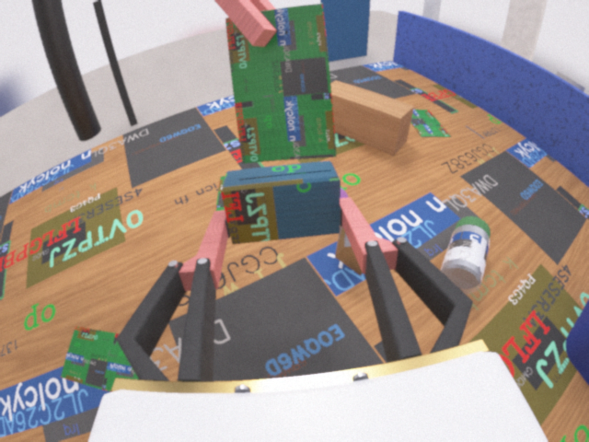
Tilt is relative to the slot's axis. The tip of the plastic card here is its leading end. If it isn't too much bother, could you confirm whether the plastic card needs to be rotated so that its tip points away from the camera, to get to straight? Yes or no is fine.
Yes
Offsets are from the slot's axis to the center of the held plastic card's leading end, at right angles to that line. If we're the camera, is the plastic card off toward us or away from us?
toward us
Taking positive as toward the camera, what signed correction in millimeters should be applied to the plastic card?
-4 mm
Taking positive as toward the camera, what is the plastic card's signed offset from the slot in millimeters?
+4 mm
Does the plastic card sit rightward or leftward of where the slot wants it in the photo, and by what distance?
Rightward, 3 mm
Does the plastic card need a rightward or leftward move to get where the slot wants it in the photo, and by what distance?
Leftward, 3 mm
